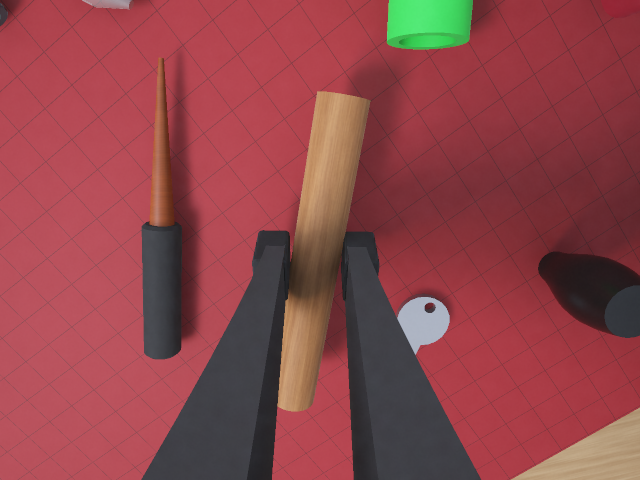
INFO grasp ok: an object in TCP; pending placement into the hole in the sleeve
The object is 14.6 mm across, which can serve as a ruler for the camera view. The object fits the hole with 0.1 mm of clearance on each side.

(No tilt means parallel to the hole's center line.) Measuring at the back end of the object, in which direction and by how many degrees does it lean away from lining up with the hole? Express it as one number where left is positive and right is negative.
+9°

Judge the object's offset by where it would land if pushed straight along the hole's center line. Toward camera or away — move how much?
4.4 mm away from the camera.

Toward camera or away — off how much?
4.4 mm toward the camera.

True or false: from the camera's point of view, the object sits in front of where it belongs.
True

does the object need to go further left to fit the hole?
no

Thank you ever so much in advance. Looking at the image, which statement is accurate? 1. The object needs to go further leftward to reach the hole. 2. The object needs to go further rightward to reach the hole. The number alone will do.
2

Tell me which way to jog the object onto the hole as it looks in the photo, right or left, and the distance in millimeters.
Right, 21.2 millimeters
